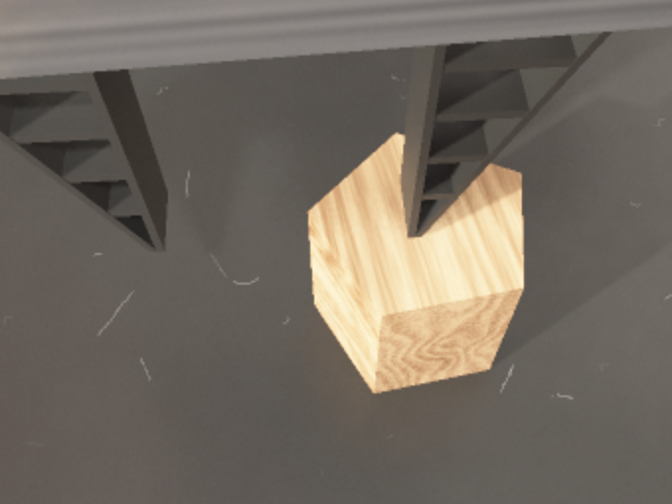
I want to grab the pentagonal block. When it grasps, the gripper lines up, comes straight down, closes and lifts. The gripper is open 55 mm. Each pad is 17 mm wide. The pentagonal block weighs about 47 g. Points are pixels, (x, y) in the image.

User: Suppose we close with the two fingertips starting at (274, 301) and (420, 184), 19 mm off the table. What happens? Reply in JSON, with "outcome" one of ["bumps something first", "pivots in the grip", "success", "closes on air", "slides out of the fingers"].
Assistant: {"outcome": "success"}
